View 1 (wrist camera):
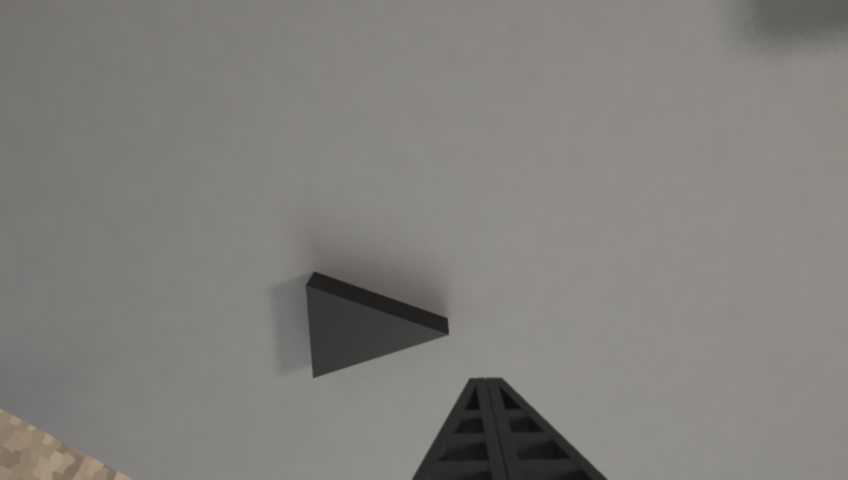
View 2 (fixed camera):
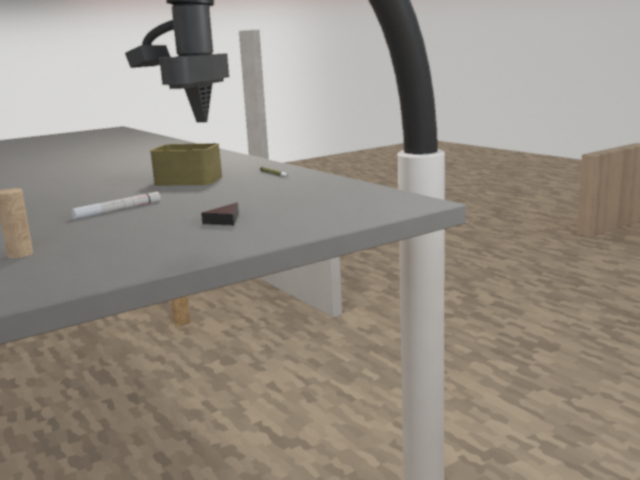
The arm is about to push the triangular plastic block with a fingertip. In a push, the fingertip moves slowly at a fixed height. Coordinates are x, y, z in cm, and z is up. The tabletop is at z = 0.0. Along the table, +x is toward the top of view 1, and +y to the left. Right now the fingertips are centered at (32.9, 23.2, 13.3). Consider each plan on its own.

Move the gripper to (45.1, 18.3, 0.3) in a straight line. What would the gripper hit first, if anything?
The marker

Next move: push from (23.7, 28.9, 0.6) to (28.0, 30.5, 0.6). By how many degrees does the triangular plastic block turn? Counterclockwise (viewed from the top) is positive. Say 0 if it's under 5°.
-47

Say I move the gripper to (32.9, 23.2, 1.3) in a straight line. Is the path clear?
Yes.

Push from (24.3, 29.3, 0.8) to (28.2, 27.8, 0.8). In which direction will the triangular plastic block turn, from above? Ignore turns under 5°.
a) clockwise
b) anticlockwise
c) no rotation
a

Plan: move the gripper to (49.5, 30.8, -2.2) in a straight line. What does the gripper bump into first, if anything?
The table

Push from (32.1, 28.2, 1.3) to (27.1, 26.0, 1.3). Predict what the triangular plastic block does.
It slides, and turns clockwise by about 30° (seen from above).

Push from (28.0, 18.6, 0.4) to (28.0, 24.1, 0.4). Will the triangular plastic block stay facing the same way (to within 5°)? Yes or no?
Yes

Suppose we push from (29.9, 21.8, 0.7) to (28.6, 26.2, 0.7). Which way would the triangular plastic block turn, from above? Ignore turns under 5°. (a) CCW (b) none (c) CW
c
